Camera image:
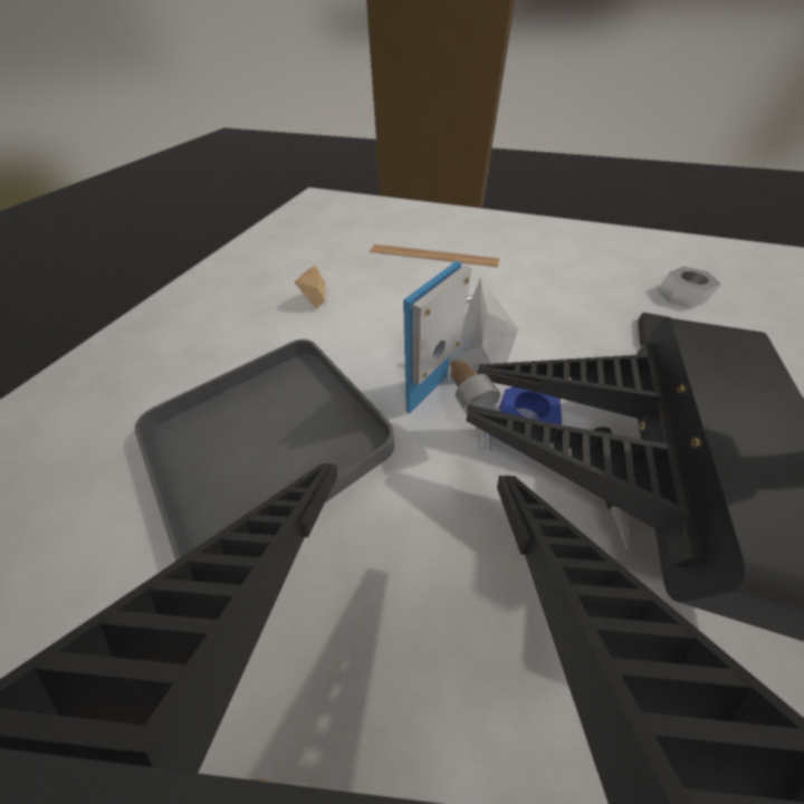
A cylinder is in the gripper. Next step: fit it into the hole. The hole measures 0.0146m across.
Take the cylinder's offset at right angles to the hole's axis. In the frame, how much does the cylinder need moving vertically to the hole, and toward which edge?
2.6 mm, toward the top edge
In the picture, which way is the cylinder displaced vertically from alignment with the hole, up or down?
Down
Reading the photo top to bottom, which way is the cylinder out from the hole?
Toward the bottom
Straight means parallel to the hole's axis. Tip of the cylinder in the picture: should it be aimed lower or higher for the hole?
lower
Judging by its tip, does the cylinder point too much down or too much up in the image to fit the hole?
up
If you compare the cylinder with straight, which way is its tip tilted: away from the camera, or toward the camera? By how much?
Away from the camera, 21 degrees
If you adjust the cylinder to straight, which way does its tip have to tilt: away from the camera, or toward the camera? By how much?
Toward the camera, 21 degrees
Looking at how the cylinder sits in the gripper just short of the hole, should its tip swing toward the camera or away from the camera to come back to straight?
Its tip should swing 21° toward the camera.
